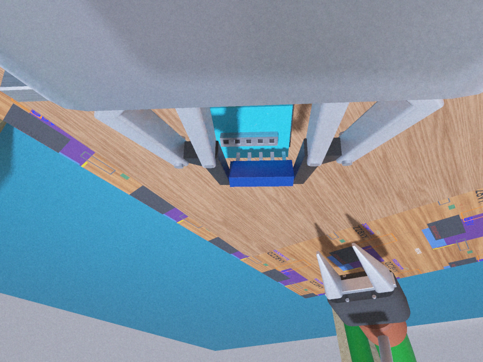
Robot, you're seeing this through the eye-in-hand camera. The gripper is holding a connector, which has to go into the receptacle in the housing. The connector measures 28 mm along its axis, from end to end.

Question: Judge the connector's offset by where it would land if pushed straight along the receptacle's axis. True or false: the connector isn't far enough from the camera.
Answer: False
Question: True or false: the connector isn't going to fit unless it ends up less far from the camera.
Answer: True
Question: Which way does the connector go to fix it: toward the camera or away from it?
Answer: Toward the camera, 9 mm.
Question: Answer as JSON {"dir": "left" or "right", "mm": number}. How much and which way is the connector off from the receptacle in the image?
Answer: {"dir": "right", "mm": 8}
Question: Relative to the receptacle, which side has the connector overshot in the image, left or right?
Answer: Right
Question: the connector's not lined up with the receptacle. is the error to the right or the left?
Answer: to the right
